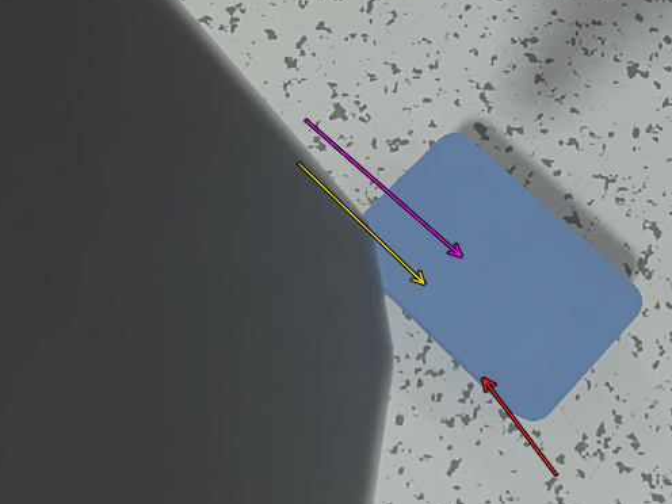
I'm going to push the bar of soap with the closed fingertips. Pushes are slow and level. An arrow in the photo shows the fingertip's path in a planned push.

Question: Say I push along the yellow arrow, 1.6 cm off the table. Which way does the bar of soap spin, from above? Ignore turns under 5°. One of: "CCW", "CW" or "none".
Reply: CCW
